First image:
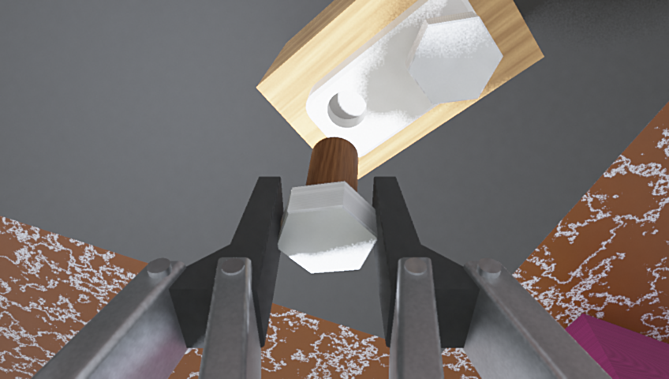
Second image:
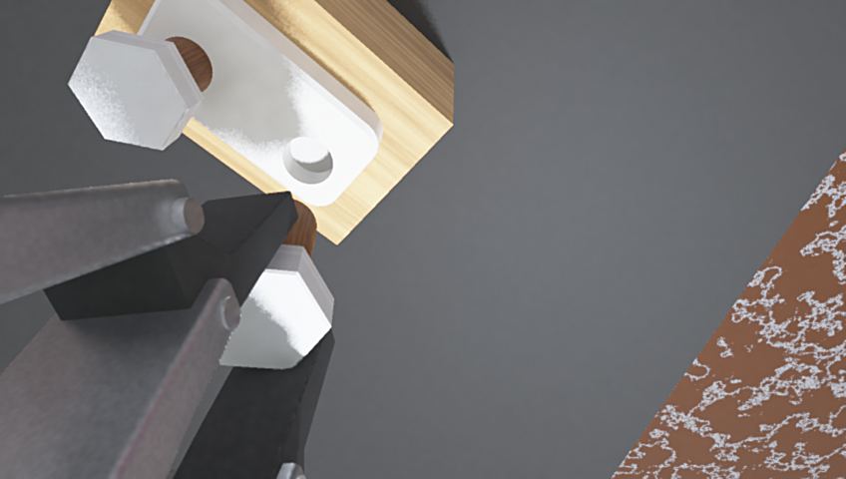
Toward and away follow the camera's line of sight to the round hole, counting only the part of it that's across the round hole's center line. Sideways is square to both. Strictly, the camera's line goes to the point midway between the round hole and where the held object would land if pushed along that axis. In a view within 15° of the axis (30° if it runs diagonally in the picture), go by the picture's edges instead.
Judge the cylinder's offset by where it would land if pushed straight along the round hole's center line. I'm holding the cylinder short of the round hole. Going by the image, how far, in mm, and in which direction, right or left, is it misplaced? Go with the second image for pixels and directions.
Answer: 3.5 mm, right
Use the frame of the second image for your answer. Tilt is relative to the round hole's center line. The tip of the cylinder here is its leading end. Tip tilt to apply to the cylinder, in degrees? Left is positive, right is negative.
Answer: -6°
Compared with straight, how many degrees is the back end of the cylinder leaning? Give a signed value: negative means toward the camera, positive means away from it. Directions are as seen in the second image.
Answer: -5°
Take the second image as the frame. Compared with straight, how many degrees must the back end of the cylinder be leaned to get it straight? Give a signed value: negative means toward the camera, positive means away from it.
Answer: +5°
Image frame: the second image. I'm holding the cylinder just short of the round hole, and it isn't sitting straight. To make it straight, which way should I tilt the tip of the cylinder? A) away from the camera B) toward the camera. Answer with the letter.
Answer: B
